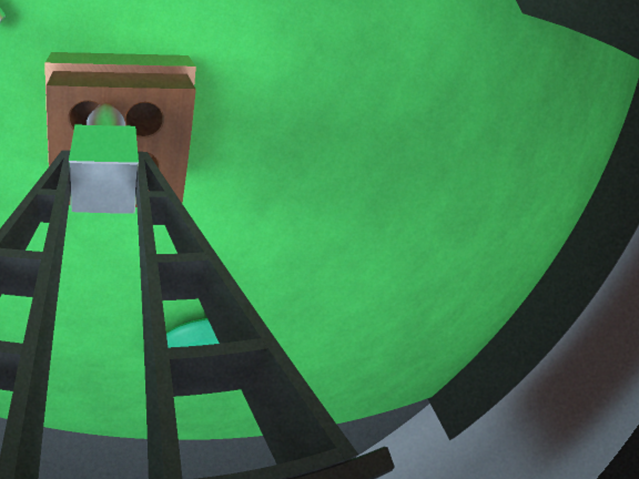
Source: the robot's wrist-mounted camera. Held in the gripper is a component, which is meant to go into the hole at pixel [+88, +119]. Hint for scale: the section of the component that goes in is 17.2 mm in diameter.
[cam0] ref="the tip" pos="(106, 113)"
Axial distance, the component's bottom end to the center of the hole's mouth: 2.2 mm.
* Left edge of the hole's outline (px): (69, 117)
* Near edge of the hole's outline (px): (89, 101)
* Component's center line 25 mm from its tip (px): (105, 140)
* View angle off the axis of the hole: 25°
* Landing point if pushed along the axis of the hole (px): (106, 111)
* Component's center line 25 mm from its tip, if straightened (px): (105, 136)
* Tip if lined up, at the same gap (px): (87, 120)

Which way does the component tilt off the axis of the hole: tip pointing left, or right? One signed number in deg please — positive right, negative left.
0

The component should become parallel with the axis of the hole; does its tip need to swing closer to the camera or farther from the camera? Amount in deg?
5° farther

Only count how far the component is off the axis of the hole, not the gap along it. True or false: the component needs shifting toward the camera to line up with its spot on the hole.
False

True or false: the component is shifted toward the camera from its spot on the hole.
True
